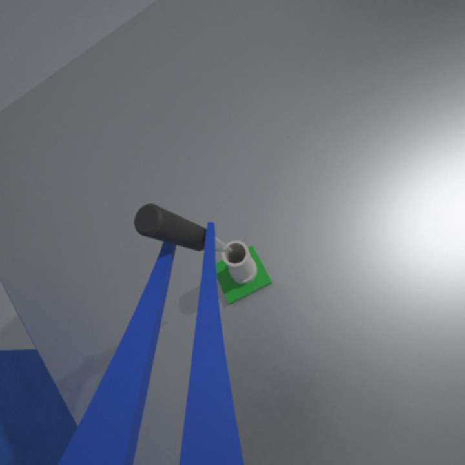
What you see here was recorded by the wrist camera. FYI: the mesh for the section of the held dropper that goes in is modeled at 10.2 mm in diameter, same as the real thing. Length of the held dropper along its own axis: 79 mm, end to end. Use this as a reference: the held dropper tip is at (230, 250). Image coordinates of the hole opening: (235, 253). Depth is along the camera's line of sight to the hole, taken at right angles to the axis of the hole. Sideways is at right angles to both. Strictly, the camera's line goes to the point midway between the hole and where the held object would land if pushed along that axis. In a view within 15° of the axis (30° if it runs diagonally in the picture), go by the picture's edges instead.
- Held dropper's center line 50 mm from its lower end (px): (189, 235)
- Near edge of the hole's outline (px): (239, 262)
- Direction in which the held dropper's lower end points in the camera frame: [0.32, 0.18, 0.93]
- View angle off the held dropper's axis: 21°
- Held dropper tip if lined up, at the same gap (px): (230, 243)
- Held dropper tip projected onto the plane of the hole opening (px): (235, 259)
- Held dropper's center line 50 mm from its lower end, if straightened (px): (211, 214)
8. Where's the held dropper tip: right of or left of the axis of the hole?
Left
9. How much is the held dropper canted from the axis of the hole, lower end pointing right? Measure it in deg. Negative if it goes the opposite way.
14
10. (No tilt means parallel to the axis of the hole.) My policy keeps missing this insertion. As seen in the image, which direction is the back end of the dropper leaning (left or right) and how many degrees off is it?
Left, 14 degrees
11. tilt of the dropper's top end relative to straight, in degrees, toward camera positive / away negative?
+4°
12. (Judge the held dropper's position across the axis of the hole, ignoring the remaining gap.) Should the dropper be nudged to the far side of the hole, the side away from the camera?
Yes
